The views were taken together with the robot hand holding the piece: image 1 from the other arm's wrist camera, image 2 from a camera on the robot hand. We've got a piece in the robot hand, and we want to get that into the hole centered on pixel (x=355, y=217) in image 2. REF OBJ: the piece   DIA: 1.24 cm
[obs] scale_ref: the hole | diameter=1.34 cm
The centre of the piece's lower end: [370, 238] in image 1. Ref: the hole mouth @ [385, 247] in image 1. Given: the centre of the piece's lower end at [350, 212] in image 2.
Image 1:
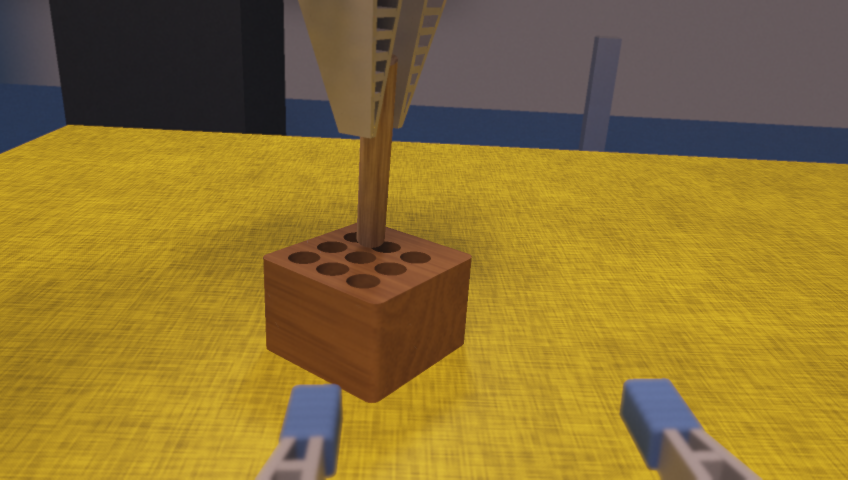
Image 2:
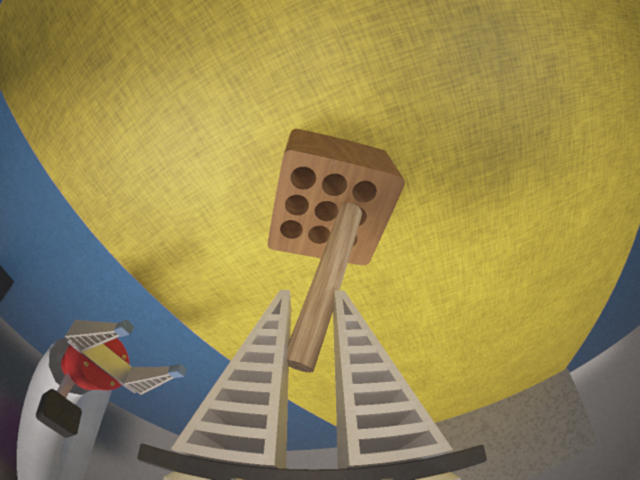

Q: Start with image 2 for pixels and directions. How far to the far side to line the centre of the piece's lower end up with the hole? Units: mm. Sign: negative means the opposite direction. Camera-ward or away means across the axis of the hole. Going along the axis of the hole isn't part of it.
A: 6.6
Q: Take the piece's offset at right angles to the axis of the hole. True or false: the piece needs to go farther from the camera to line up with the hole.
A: True
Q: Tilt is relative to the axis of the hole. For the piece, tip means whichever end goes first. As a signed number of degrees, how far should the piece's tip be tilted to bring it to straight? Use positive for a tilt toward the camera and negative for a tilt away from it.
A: -6°
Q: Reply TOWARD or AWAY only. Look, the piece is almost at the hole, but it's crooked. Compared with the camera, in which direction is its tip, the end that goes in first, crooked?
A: TOWARD
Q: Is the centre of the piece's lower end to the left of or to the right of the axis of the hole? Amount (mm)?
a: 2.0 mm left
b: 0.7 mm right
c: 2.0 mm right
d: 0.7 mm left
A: a
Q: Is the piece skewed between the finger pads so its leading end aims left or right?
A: right
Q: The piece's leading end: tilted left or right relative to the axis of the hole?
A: right
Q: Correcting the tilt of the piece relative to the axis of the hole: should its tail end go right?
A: yes
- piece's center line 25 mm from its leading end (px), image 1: [373, 193]
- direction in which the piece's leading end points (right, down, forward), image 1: [-0.09, 0.74, 0.66]
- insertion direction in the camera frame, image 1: [-0.06, 0.93, 0.36]
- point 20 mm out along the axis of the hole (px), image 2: [359, 238]
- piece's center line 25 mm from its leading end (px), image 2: [339, 245]
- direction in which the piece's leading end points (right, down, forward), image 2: [0.29, -0.71, 0.64]
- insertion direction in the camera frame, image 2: [-0.01, -0.61, 0.79]
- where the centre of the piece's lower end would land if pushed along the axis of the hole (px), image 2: [349, 208]
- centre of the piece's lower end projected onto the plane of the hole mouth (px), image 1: [370, 247]
